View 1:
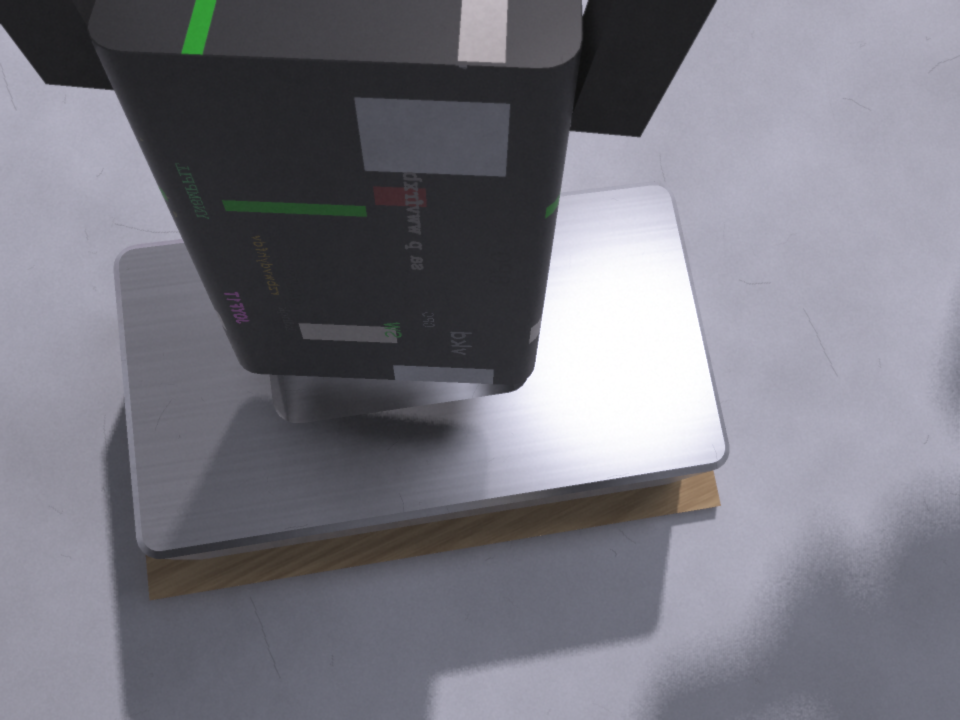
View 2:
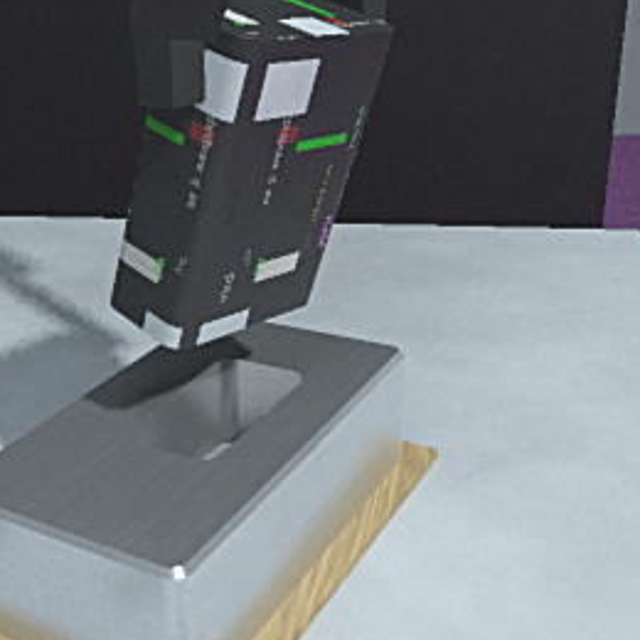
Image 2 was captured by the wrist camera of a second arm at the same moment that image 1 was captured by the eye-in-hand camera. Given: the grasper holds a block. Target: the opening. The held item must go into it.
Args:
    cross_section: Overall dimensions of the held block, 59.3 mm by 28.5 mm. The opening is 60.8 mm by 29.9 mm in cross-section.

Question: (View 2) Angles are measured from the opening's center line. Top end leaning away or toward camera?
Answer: toward
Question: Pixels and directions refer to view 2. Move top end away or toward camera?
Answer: away
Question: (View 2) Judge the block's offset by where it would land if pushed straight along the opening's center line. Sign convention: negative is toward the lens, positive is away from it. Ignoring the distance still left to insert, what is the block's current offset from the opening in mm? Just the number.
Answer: 2
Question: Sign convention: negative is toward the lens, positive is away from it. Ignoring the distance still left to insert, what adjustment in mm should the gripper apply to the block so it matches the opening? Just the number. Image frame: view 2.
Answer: -2
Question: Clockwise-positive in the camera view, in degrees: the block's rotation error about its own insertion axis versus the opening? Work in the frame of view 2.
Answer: 12°
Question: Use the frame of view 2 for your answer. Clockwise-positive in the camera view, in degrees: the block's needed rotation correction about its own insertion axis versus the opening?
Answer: -12°
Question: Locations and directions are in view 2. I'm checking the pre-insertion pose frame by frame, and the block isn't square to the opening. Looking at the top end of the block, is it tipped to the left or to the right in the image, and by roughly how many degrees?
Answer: To the right, about 14°
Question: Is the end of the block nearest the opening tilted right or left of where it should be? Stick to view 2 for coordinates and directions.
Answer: left
